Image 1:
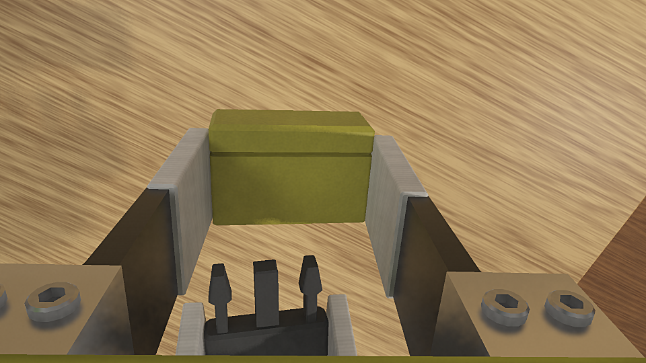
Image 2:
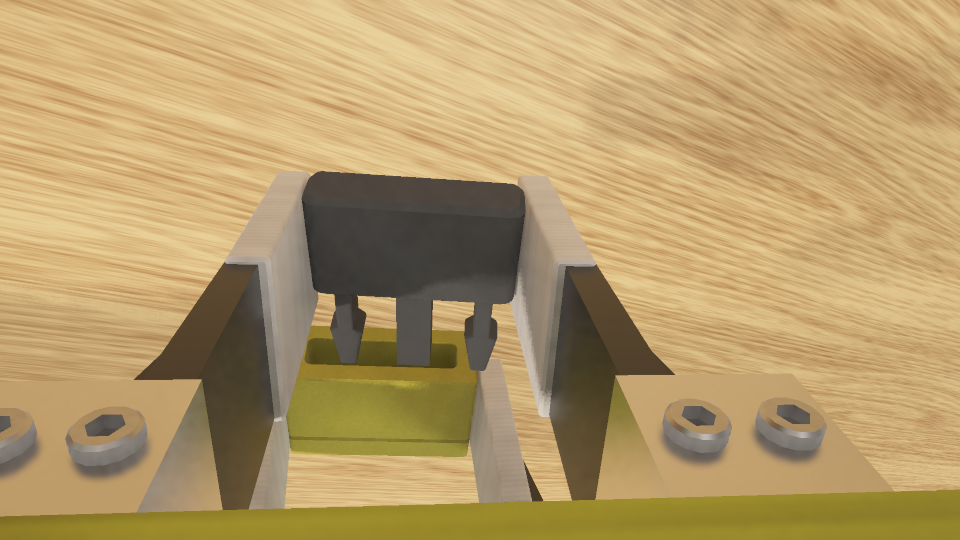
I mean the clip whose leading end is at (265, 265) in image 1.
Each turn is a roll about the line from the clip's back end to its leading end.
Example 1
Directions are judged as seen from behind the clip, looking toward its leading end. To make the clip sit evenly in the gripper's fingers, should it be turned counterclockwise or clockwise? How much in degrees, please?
5 degrees counterclockwise
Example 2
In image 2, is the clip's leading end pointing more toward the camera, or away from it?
Away
